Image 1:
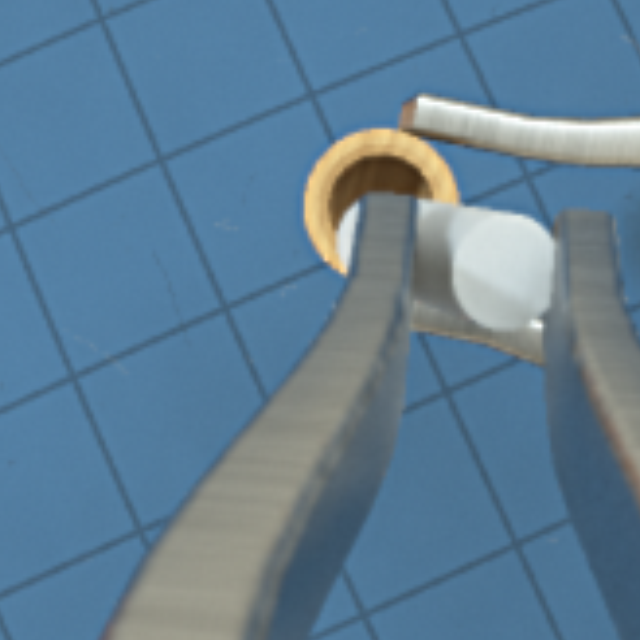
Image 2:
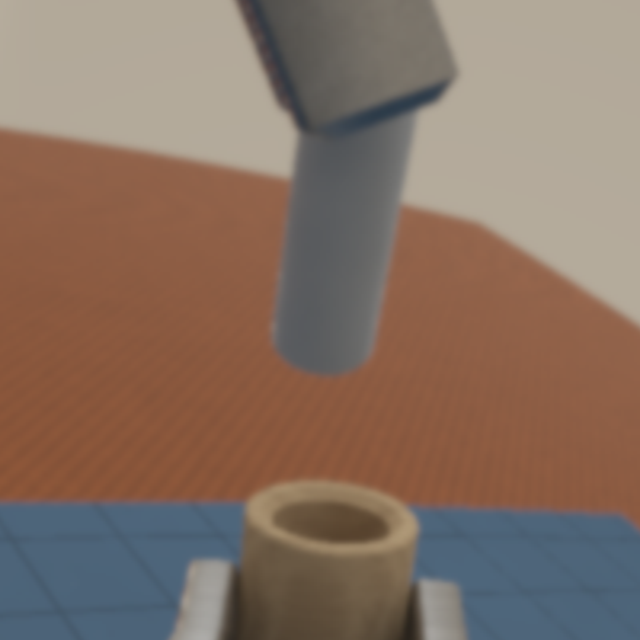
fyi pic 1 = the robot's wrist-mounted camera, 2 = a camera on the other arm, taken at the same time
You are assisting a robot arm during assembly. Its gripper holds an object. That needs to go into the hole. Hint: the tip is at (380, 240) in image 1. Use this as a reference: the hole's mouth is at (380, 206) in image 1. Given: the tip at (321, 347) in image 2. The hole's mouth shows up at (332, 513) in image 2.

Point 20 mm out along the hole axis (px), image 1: (374, 210)
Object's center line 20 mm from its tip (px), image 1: (437, 254)
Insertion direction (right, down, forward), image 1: [-0.05, -0.18, 0.98]
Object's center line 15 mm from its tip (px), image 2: (338, 235)
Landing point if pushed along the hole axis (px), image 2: (303, 515)
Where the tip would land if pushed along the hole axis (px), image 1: (386, 233)
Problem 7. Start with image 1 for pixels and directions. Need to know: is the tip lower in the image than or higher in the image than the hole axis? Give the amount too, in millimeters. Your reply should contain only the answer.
3.6 mm lower
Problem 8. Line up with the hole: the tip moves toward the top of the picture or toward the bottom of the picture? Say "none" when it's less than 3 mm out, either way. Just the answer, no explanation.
Up
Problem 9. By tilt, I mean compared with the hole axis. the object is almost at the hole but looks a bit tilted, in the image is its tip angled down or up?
its tip is angled up.
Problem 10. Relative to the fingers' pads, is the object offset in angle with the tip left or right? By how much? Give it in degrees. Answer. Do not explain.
20 degrees left
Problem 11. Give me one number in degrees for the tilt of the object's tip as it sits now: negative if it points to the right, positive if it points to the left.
+20°
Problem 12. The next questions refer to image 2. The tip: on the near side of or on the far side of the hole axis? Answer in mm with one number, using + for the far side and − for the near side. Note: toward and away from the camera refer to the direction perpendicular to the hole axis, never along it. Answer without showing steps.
-1.5
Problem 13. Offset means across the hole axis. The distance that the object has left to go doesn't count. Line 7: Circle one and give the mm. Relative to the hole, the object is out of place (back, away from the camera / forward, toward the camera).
Forward, toward the camera, 1.5 mm
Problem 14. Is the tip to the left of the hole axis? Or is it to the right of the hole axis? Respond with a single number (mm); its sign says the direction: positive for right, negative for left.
-3.4
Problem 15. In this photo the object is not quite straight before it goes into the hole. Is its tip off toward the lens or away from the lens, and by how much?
Away from the lens, 20°
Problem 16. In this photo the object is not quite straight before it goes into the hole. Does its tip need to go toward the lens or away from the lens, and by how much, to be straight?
Toward the lens, 20°
